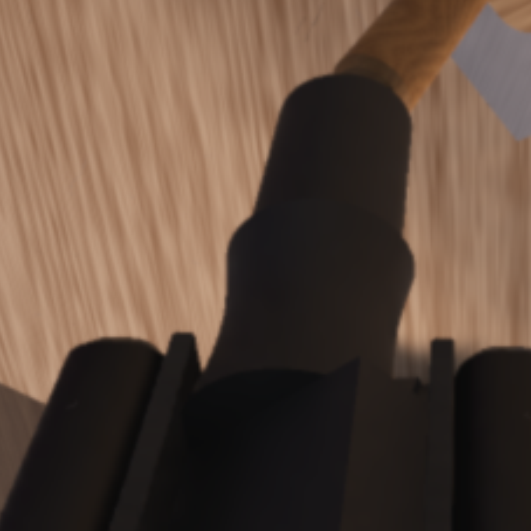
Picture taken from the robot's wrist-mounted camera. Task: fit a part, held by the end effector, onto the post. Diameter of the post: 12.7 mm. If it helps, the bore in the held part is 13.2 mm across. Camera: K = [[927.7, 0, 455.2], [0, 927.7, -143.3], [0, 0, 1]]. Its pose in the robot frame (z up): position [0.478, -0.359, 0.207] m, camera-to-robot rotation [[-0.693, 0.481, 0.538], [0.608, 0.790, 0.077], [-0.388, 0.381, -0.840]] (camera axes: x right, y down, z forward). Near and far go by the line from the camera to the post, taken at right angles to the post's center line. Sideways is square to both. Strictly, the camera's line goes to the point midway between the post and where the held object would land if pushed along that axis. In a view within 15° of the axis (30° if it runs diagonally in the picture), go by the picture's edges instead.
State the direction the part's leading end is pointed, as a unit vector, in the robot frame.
[0.24, -0.29, -0.93]

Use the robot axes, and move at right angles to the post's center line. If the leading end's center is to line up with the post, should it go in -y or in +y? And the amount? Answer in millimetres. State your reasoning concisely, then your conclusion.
Move right ≈ 0.0 mm, along [-0.29, 0.96, 0.00]
Move away from the camera ≈ 0.0 mm, along [0.96, 0.29, 0.00]
y: 0.0 × 0.96 + 0.0 × 0.29 = 0.0 mm
Final answer: 0.0 mm

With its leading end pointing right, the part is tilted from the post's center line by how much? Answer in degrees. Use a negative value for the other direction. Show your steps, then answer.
Leading end at (345, 123)
30 mm back along its center line: (311, 321)
If it were straight, that would be at (213, 292)
The difference has a component of 94.6 px right
At about 9.2 px/mm, that's 94.6 / 9.2 = 10.3 mm
Its rear end leans asin(10.3 / 30) = 20° that way, so its leading end points left
Final answer: -20

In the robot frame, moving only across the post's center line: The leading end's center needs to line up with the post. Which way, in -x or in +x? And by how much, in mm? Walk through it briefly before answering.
Move right ≈ 0.0 mm, along [-0.29, 0.96, 0.00]
Move away from the camera ≈ 0.0 mm, along [0.96, 0.29, 0.00]
x: 0.0 × -0.29 + 0.0 × 0.96 = 0.0 mm
Final answer: 0.0 mm

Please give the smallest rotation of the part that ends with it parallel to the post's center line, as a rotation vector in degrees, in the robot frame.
[17, 14, 0]

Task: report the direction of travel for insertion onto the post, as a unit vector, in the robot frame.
[0.00, 0.00, -1.00]
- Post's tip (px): (366, 96)
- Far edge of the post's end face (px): (351, 116)
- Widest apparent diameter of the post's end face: 70 px
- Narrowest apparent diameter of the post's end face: 49 px
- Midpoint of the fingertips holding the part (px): (316, 360)
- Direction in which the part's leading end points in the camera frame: [0.02, -0.46, 0.89]
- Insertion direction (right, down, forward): [0.39, -0.38, 0.84]
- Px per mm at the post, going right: 7.0
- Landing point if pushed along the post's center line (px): (366, 97)
